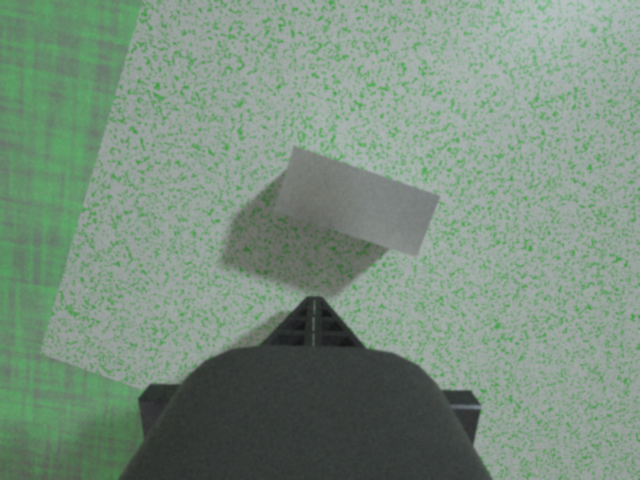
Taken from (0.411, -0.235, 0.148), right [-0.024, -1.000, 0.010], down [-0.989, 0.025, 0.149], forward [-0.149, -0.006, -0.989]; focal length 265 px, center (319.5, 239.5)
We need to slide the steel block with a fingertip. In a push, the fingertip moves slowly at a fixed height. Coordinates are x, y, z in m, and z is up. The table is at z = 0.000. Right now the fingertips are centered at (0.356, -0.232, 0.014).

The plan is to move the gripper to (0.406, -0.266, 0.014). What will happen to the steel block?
It slides, and turns counterclockwise by about 30° (seen from above).

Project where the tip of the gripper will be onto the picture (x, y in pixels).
(379, 210)

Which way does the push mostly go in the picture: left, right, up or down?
up

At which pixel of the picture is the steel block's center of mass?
(352, 202)

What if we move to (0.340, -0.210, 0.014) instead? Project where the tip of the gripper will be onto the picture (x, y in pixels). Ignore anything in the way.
(275, 335)
